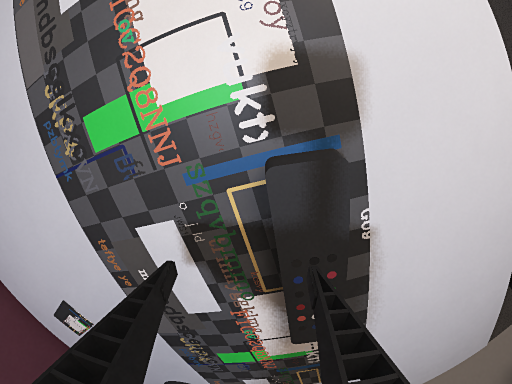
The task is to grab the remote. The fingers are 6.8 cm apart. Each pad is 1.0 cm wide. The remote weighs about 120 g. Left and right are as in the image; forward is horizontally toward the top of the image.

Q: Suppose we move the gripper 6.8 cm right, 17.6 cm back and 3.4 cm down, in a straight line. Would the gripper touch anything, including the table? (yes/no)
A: no

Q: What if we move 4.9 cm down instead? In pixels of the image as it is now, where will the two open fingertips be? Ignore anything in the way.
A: (197, 219) and (297, 222)

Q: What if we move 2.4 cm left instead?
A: (137, 263) and (260, 273)
